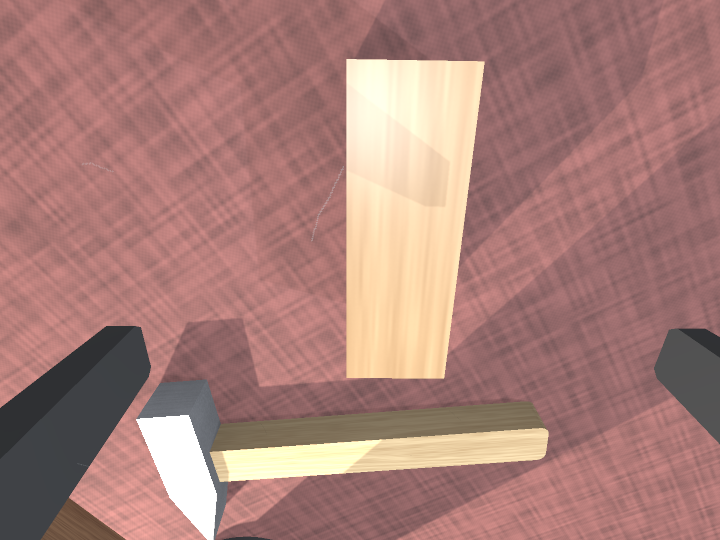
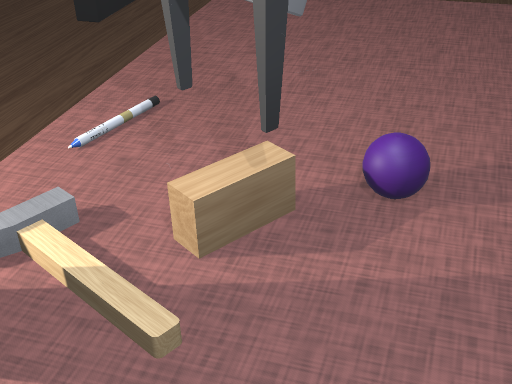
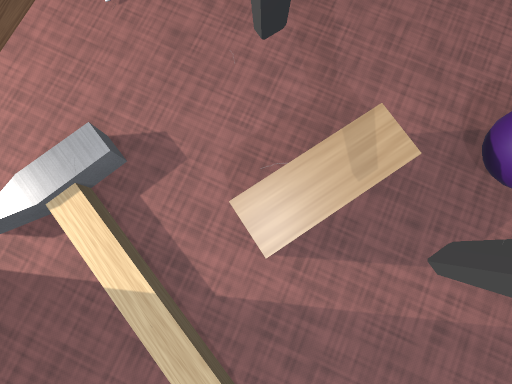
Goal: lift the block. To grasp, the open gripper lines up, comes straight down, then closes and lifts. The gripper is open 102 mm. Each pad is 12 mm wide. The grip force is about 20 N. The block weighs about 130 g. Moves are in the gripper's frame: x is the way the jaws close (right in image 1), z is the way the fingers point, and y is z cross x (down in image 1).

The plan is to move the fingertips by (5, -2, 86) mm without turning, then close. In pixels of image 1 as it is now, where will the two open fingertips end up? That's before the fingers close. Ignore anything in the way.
(263, 211) and (524, 213)

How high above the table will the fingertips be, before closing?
22 mm

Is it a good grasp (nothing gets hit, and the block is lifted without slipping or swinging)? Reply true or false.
true
